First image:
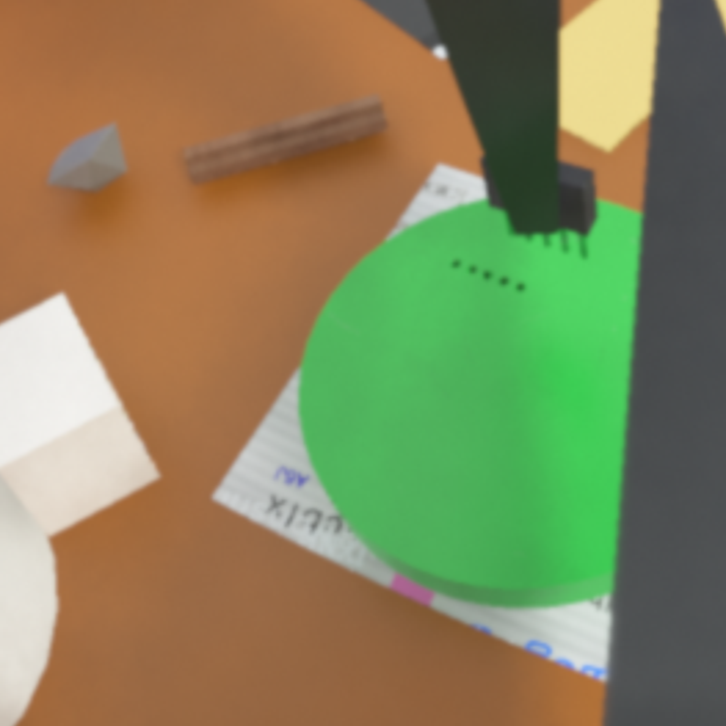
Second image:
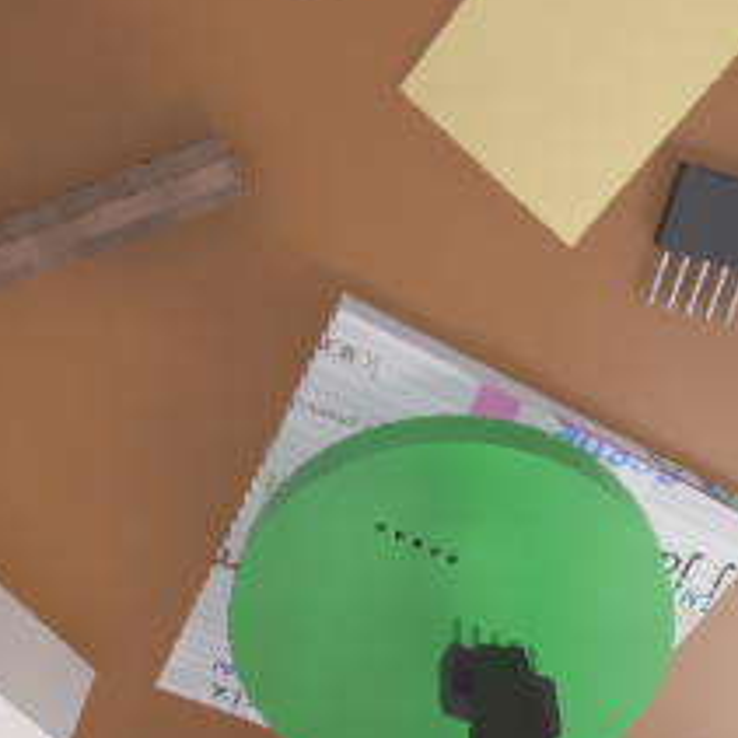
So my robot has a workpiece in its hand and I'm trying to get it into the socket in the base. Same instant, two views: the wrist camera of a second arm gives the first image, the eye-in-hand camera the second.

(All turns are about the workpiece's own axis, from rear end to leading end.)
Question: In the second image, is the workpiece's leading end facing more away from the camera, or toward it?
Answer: Away
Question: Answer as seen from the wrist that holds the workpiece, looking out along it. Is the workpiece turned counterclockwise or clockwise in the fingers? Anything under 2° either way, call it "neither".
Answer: Clockwise
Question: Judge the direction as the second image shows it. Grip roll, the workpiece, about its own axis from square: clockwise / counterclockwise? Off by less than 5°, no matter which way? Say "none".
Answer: Clockwise
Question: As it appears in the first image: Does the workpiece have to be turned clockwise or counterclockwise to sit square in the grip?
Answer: Counterclockwise
